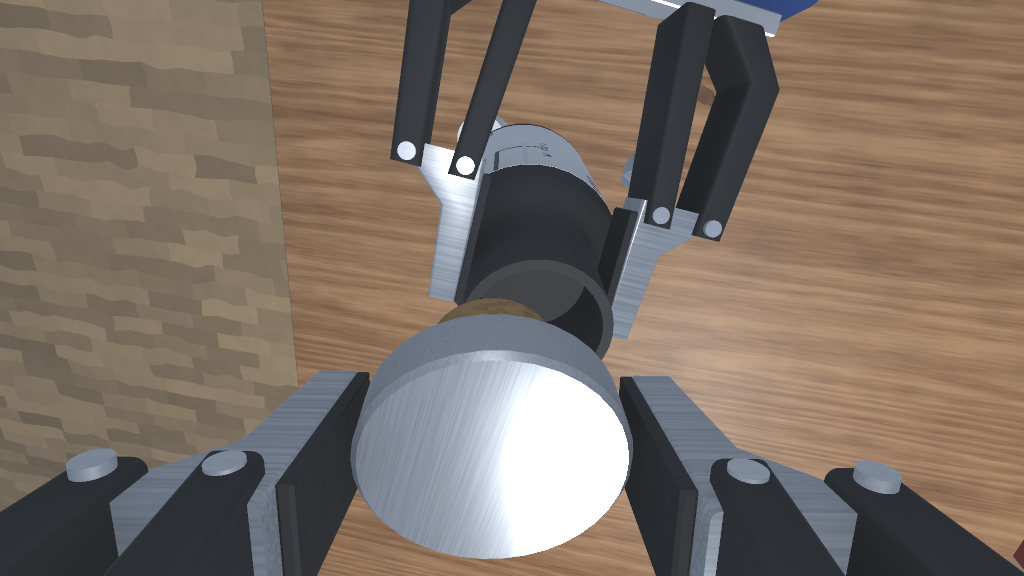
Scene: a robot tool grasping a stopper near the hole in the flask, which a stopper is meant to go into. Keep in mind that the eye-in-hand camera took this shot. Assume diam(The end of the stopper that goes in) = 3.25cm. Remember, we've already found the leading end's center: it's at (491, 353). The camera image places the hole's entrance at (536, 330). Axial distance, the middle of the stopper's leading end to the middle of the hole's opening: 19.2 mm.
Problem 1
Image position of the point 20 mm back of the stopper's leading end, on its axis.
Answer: (492, 417)
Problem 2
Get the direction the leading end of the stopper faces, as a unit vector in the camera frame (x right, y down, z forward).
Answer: [-0.04, -0.47, 0.88]
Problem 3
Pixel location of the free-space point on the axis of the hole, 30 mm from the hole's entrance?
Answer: (544, 407)
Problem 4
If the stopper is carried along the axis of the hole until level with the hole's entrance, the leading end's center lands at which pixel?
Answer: (493, 310)
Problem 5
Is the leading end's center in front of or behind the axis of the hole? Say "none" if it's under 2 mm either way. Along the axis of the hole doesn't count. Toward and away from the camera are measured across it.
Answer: In front
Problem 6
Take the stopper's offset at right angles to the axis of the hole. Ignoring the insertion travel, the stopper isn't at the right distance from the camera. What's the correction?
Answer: Move it farther from the camera.
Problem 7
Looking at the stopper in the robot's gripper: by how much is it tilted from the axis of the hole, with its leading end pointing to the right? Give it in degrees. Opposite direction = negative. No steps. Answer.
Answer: -2
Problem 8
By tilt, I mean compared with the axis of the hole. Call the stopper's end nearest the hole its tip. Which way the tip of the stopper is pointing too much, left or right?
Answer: It points too much to the left.
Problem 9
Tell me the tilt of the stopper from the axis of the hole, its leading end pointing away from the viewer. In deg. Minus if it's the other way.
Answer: -2
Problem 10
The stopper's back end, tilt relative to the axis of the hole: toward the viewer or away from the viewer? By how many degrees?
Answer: 2° away
